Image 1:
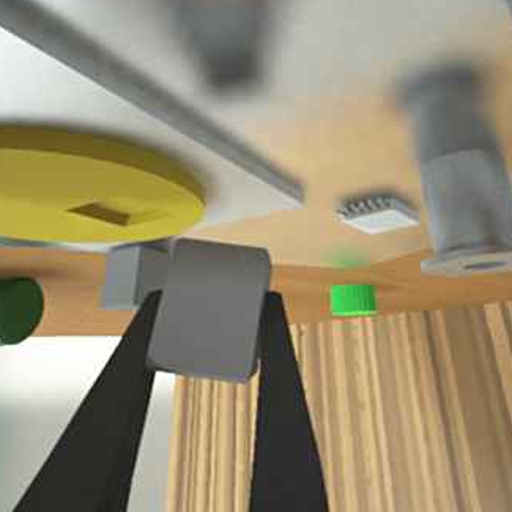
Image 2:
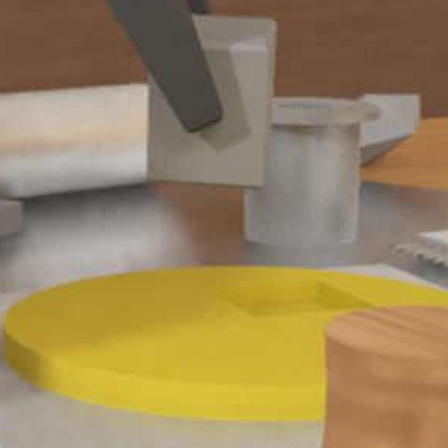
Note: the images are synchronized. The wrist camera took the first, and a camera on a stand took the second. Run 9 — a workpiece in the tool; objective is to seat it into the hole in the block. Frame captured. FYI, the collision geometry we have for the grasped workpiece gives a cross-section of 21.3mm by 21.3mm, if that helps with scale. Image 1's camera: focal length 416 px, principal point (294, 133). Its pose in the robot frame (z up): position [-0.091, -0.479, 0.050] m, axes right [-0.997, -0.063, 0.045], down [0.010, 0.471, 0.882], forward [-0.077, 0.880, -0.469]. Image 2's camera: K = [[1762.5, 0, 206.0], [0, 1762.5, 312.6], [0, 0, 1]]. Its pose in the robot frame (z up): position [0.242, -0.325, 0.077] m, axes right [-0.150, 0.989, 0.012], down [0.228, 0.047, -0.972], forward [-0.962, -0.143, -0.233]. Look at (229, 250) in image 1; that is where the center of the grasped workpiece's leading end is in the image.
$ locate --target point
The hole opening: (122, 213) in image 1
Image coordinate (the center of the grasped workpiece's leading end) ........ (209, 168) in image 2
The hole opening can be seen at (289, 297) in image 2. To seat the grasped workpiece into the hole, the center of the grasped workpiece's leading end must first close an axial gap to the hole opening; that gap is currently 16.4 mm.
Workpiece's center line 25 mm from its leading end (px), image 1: (207, 364)
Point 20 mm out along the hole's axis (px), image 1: (111, 282)
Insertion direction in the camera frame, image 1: [-0.05, -0.88, 0.47]
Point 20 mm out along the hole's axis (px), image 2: (291, 181)
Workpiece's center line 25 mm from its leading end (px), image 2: (214, 38)
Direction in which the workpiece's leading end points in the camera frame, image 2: [-0.03, 0.92, 0.40]
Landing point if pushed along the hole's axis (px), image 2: (208, 254)
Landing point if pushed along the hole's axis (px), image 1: (230, 188)

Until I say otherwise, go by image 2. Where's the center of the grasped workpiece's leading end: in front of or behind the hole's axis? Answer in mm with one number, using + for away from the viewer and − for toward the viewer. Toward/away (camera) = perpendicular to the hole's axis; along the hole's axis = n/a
35.9

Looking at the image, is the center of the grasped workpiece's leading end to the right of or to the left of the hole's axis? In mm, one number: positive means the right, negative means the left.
-14.6

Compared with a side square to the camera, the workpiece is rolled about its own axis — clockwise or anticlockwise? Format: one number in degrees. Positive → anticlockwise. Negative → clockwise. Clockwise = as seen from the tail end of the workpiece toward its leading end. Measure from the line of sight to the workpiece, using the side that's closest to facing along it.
-5

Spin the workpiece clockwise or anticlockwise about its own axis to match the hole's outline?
Anticlockwise

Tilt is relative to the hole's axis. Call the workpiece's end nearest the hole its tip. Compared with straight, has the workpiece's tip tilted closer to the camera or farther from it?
Farther from the camera.

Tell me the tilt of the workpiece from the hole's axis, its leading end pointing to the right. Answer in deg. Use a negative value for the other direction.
-1

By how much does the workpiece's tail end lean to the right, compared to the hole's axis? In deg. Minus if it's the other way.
1
